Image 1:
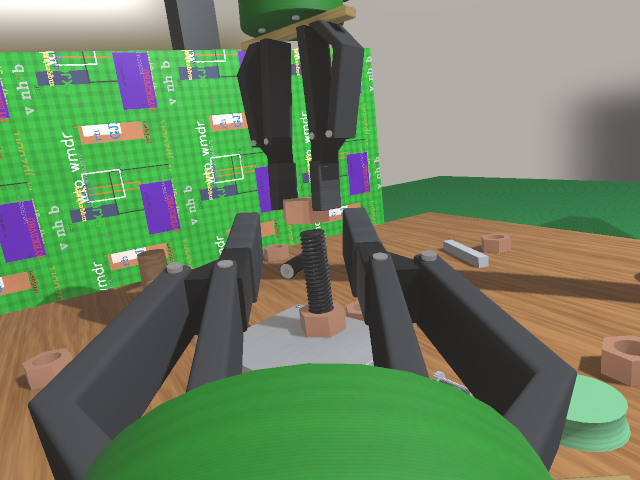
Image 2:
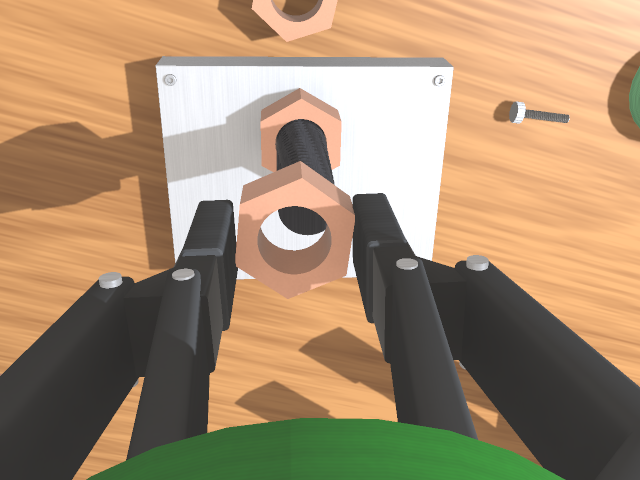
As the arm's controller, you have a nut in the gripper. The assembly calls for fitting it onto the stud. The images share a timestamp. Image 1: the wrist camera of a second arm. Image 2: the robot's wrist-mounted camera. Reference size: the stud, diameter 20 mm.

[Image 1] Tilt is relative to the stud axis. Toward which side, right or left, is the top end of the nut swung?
right

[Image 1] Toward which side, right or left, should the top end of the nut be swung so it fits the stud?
left

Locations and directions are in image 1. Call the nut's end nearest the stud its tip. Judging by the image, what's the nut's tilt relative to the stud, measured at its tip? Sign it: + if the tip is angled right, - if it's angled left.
-3°

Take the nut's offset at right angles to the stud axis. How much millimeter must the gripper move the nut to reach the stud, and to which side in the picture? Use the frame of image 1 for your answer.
3 mm to the right

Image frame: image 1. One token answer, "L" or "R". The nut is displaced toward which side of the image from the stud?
L

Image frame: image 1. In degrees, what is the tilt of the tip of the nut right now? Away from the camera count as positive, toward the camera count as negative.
-4°

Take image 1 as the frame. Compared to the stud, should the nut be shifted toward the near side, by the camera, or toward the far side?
Toward the near side, 4 mm.

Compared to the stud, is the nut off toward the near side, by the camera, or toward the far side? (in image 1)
Toward the far side, 4 mm.

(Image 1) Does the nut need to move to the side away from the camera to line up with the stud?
No
